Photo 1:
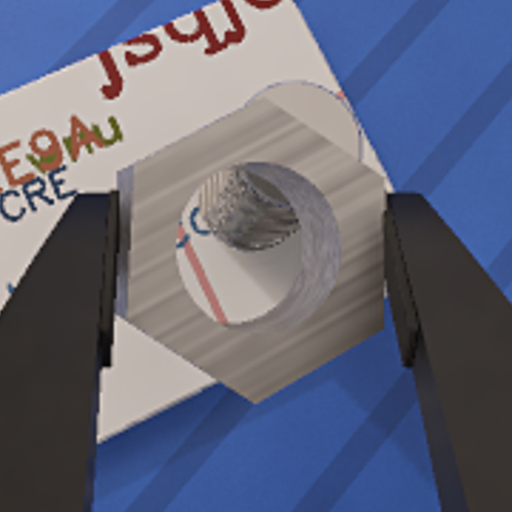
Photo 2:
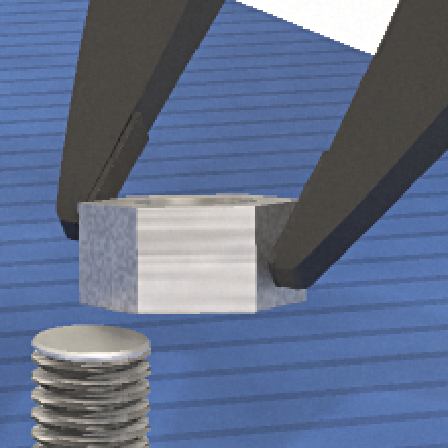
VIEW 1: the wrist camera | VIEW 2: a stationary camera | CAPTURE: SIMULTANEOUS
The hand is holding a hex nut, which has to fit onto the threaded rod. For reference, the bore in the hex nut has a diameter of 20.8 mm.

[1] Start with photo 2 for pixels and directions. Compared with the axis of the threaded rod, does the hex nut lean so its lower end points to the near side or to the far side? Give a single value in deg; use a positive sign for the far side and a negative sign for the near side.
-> -9
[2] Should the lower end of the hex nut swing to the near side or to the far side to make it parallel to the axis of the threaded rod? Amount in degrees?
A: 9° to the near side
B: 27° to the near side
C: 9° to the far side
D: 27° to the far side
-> C
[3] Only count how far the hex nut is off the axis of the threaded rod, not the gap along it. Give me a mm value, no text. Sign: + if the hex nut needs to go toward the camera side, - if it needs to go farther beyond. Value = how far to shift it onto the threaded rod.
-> 8.7
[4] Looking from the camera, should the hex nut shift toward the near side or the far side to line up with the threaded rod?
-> Near side
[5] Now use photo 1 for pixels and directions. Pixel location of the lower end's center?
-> (229, 245)
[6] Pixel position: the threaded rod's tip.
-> (298, 143)
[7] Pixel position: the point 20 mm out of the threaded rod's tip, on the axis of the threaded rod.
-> (326, 111)
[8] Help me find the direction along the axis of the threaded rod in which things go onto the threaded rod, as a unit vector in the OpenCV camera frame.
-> [-0.07, 0.30, 0.95]
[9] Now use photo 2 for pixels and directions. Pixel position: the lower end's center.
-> (193, 304)
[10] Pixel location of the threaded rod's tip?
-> (90, 338)
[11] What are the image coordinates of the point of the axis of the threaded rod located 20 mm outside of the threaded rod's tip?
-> (92, 218)
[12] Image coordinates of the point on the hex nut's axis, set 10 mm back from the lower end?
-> (192, 243)
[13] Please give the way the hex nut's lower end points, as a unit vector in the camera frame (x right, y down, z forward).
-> [0.02, 1.00, 0.08]
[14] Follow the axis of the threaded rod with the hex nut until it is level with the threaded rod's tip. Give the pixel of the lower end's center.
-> (192, 327)
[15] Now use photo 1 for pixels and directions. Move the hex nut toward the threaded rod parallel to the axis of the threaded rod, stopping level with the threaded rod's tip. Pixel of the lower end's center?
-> (226, 248)
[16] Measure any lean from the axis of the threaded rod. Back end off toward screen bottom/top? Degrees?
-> Toward screen bottom, 7°
